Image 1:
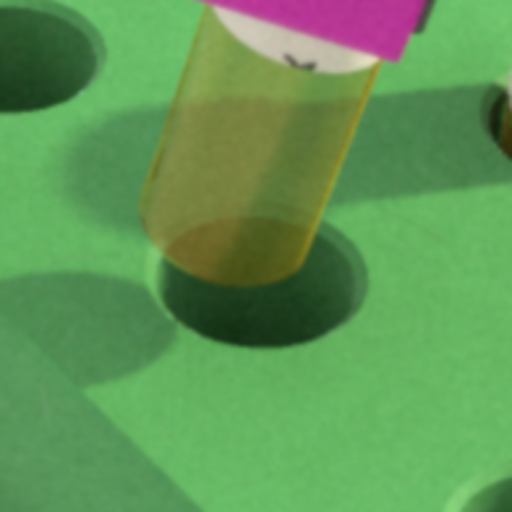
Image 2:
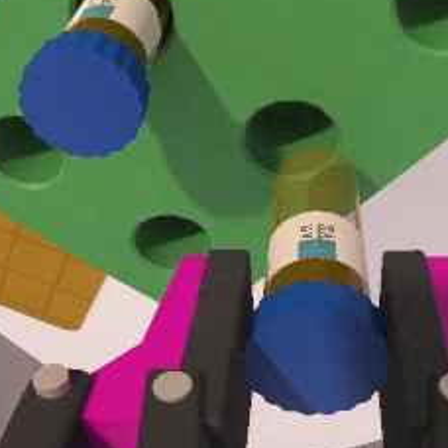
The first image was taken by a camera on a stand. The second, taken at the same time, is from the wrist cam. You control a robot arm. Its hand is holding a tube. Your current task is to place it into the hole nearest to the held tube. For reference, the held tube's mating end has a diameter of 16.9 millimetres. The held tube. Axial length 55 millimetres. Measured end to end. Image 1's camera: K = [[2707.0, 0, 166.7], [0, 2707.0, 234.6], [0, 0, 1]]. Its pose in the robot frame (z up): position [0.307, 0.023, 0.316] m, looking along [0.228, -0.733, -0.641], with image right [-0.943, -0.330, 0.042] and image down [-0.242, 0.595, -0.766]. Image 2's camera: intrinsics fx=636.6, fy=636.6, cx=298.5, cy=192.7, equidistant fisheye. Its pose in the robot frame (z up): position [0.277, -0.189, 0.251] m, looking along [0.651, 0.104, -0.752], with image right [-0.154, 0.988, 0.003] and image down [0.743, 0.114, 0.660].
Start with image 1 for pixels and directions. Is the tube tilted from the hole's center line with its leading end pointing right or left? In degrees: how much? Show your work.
Leading end at [220, 232]
20 mm back along its center line: [278, 73]
If it were straight, that would be at [232, 66]
The difference has a component of 46.7 px right
At about 10.85 px/mm, that's 46.7 / 10.85 = 4.3 mm
Its back end leans asin(4.3 / 20) = 12° that way, so its leading end points left
Answer: Left, 12°
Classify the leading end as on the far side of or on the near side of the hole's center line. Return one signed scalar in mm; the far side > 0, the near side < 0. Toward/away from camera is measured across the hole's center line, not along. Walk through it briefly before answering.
Image 1: leading end at [220, 232], hole at [256, 273]
Image 2: leading end at [317, 180], hole at [291, 142]
Let g be the gap along the axis, d the offset away from image 1's camera, and s the offset to the right in image 1
s ≈ -3.9 mm
In image 1 it looks 3.6 mm out along the axis: 0.76 g + 0.65 d + 0.01 s = 3.6
In image 2 it looks 5.6 mm across the axis (right is positive): -0.99 d - 0.13 s = 5.6
Solving: g = 9.2 mm, d = -5.1 mm
Answer: -5.1
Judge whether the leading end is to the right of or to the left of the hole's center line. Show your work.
Leading end at [220, 232], hole at [256, 273]
Gap along the axis ≈ 9.2 mm
Pushed straight in, it lands at [215, 304]
Its miss has a component of 38.6 px left
Scale that way ≈ 10.02 px/mm
Offset = 38.6 / 10.02 = 3.9 mm
Answer: Left
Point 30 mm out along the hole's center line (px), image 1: [277, 30]
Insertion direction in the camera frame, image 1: [-0.04, 0.77, 0.64]
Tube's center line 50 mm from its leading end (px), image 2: [316, 341]
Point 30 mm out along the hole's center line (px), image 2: [290, 240]
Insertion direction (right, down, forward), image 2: [0.00, -0.66, 0.75]
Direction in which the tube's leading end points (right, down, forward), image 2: [0.03, -0.48, 0.87]
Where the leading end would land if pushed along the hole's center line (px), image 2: [316, 154]
